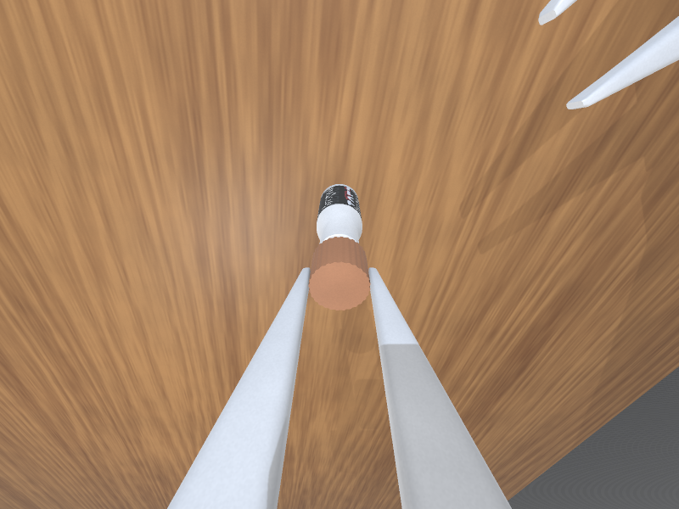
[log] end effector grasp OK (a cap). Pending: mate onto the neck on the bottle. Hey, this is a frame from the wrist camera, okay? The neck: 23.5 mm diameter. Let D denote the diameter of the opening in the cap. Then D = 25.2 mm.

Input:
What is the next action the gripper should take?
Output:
It's lined up and straight, so slide it straight on.
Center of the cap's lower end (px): [339, 260]
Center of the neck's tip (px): [339, 252]
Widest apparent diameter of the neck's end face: 40 px
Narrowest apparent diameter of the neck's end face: 33 px
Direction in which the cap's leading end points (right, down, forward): [0.00, -0.53, 0.85]
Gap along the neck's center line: 0.79 cm
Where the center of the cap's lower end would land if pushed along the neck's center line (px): [339, 252]
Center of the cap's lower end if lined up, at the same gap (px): [339, 260]
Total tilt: 0.0 deg
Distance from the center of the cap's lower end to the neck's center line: 0.01 cm
